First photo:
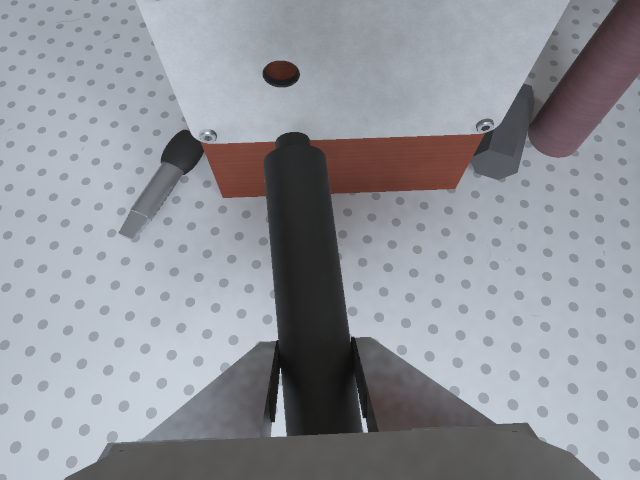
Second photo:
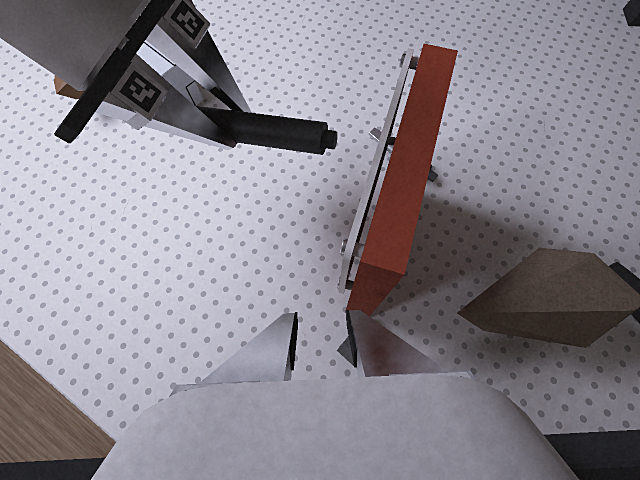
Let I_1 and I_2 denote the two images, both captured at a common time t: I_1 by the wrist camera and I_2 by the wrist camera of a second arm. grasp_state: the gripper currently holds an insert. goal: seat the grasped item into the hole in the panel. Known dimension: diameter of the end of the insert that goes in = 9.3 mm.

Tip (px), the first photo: (292, 141)
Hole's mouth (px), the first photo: (281, 74)
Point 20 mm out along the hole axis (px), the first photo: (282, 132)
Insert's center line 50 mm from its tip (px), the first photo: (313, 330)
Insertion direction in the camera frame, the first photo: [-0.04, -0.91, 0.40]
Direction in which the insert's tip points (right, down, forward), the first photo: [-0.12, -0.94, 0.32]
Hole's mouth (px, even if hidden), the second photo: (380, 147)
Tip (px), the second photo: (335, 140)
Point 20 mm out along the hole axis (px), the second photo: (342, 138)
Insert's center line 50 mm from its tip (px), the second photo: (245, 128)
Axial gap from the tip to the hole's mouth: 23.1 mm
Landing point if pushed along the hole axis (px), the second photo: (379, 151)
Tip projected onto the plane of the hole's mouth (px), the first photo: (290, 73)
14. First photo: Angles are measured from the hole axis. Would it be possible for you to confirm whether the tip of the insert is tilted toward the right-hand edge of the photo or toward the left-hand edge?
It is tilted toward the left-hand edge.
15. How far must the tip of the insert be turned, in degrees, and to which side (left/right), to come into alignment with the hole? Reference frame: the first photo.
4 degrees, right
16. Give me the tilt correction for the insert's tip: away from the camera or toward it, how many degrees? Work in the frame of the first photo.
Away from the camera, 4°
